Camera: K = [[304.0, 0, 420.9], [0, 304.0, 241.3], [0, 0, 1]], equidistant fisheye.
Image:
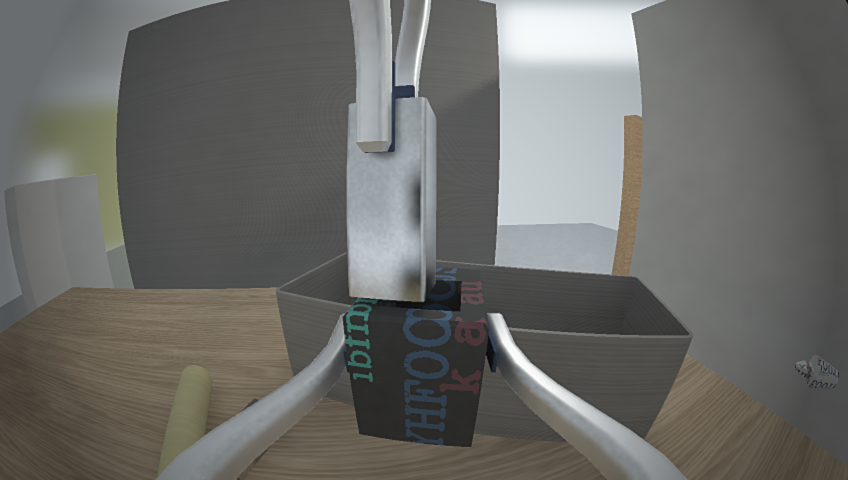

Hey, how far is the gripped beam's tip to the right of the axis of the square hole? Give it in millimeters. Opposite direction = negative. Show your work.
Tip at [395, 288], square hole at [423, 292]
Gap along the axis ≈ 1.6 mm
Pushed straight in, it lands at [395, 294]
Its miss has a component of 28.4 px left
Scale that way ≈ 3.59 px/mm
Offset = 28.4 / 3.59 = 7.9 mm
Answer: -7.9

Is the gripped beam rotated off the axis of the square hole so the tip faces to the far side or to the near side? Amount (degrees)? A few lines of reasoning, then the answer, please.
If it were straight, the gripped beam would be seen about 67° from end-on
It's seen about 75° from end-on
Its top leans 75 - 67 = 8° to the far side, so its tip points to the near side
Answer: Near side, 8 degrees

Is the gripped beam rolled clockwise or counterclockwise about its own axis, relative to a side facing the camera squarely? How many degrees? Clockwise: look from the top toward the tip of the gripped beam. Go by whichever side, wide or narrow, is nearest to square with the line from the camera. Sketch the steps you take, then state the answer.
Across its tip, its midline runs from [361, 286] to [431, 290]
Square to the camera, that would run from [359, 288] to [431, 288]
So it's rolled about 15° clockwise
Answer: Clockwise, 15 degrees

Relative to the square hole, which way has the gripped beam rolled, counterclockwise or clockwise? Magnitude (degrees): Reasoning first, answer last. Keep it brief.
Across its tip, its midline runs from [361, 286] to [431, 290]
Matched to the square hole, that would run from [360, 286] to [431, 290]
So it's rolled about 2° clockwise
Answer: Clockwise, 2 degrees

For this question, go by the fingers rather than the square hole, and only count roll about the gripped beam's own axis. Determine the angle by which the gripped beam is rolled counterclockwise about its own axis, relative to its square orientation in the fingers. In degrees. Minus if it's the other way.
0
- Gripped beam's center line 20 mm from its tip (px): [394, 215]
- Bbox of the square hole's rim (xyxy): [377, 277, 461, 311]
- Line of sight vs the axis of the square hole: 67 degrees
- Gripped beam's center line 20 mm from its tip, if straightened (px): [394, 216]
